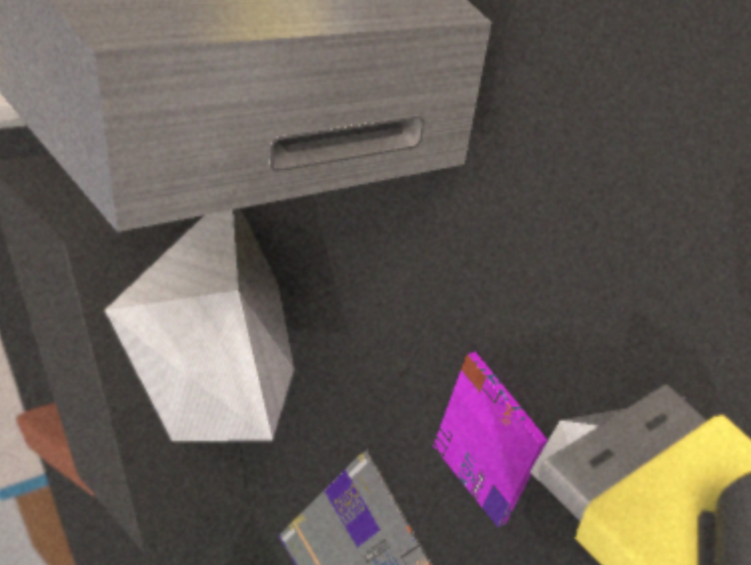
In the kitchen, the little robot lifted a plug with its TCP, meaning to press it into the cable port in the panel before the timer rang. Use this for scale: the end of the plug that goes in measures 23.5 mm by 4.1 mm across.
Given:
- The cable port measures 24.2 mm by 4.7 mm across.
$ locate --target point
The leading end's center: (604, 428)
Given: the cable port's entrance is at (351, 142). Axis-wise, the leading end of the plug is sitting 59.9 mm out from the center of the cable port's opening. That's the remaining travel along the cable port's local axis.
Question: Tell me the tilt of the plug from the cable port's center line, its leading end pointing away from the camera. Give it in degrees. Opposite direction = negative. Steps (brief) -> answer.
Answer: If it were straight, the plug would be seen about 68° from end-on
It's seen about 70° from end-on
Its back end leans 70 - 68 = 2° further from the camera, so its leading end points nearer to the camera
So: -2
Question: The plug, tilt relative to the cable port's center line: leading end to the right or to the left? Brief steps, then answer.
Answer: Leading end at (604, 428)
10 mm back along its center line: (657, 479)
If it were straight, that would be at (655, 480)
The difference has a component of 3.1 px to the right
At about 7.72 px/mm, that's 3.1 / 7.72 = 0.4 mm
Its back end leans asin(0.4 / 10) = 2° that way, so its leading end points to the left
So: left
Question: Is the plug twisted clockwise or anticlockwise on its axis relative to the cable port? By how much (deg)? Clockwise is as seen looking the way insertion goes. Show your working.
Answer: Across its leading end, its midline runs from (538, 470) to (664, 391)
Matched to the cable port, that would run from (540, 464) to (661, 397)
So it's rolled about 6° anticlockwise
So: 6° anticlockwise
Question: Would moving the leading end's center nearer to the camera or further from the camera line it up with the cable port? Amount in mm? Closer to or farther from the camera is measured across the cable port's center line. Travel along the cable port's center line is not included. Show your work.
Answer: Leading end at (604, 428), cable port at (351, 142)
Gap along the axis ≈ 59.9 mm
Pushed straight in, it lands at (339, 154)
Its miss has a component of 0.8 px further from the camera
Scale that way ≈ 5.28 px/mm
Offset = 0.8 / 5.28 = 0.2 mm
So: 0.2 mm nearer
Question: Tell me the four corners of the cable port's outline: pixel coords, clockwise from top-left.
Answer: (273, 140), (422, 117), (418, 144), (272, 169)
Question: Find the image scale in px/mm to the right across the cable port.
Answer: 6.8
